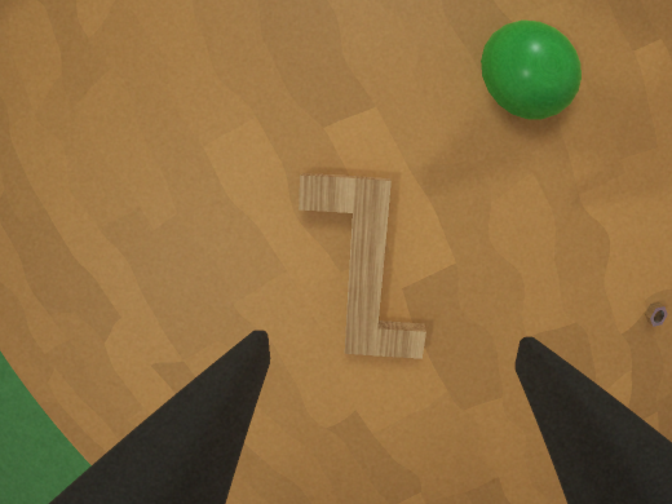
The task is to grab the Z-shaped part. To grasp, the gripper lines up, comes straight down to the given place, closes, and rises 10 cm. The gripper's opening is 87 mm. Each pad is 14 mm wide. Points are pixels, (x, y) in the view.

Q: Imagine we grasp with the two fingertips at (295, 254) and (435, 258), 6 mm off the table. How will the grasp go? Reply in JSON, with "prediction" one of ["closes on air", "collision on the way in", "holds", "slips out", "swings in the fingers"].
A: {"prediction": "holds"}
